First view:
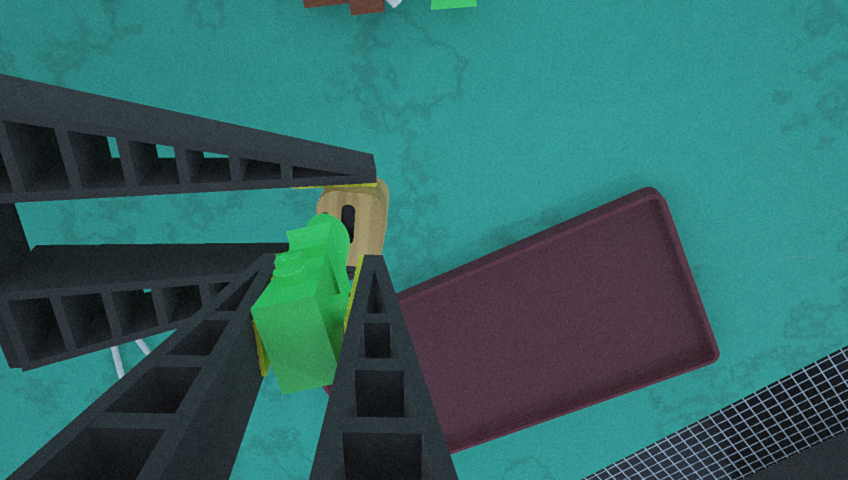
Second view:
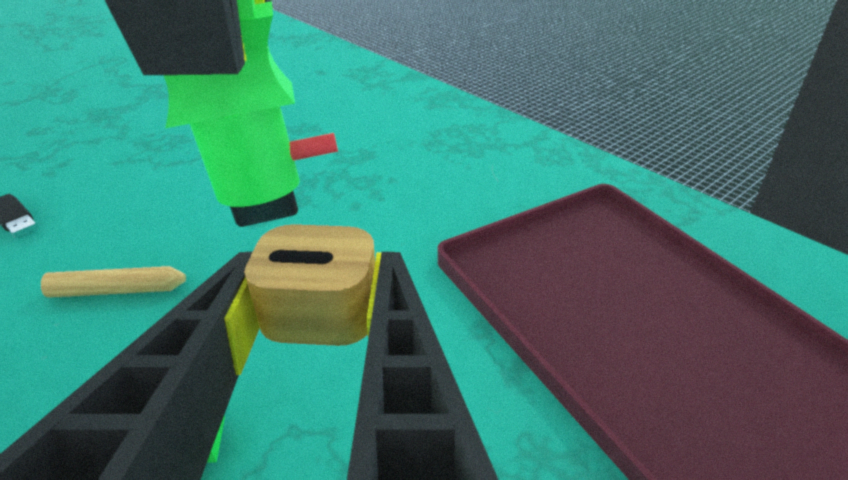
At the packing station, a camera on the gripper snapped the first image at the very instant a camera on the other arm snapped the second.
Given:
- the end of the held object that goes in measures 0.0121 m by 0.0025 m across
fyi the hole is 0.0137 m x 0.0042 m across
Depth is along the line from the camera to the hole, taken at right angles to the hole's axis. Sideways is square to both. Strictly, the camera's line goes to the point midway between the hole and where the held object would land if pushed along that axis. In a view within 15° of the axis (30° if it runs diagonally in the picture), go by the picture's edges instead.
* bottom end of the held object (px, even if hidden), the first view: [329, 230]
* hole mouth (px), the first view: [347, 224]
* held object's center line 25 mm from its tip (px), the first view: [319, 268]
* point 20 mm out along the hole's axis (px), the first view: [337, 256]
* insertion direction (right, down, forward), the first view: [0.02, -0.47, 0.88]
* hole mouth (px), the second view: [300, 256]
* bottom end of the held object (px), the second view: [267, 218]
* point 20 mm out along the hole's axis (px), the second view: [285, 175]
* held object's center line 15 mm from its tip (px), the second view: [245, 146]
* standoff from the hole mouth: 12.4 mm
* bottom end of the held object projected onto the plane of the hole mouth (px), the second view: [278, 267]
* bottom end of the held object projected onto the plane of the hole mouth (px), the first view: [336, 212]

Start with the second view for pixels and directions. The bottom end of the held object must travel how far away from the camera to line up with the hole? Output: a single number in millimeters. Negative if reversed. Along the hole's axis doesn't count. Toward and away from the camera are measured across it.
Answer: 1.9

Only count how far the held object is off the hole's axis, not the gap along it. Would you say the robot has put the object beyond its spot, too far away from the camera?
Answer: No

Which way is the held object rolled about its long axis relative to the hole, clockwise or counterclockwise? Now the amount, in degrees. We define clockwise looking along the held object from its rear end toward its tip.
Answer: counterclockwise, 18°

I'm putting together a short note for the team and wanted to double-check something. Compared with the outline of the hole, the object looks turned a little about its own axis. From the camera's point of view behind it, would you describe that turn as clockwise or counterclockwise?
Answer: Counterclockwise

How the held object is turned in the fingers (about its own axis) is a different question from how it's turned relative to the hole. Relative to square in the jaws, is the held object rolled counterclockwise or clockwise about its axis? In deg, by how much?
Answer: counterclockwise, 13°

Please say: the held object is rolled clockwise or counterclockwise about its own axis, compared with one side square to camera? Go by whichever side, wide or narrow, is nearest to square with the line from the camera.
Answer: clockwise

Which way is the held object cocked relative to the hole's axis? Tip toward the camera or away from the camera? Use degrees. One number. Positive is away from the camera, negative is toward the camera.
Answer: -6

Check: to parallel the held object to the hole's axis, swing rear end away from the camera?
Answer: no

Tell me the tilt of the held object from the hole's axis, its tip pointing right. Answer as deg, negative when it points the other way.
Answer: 4

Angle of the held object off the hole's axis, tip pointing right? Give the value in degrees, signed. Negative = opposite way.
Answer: 4
